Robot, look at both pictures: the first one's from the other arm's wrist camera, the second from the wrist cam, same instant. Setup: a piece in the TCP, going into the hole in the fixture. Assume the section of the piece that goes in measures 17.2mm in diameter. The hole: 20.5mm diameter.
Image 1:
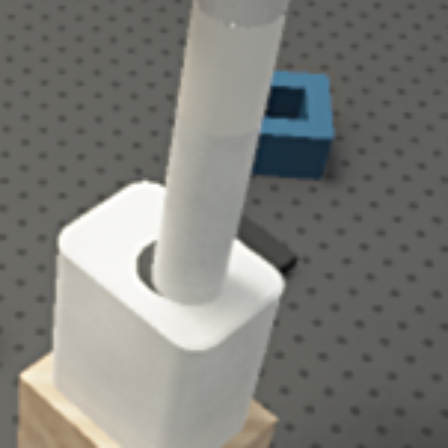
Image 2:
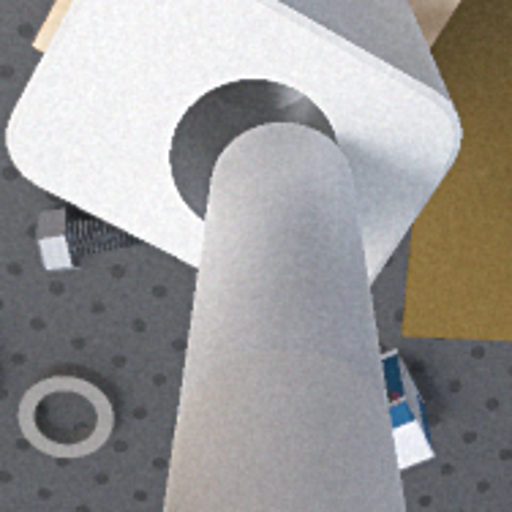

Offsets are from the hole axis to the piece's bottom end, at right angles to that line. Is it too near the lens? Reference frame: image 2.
No
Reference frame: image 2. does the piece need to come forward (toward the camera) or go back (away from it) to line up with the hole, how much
forward, 3 mm
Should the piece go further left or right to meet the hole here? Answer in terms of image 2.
left
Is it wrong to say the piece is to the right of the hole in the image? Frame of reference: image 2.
No
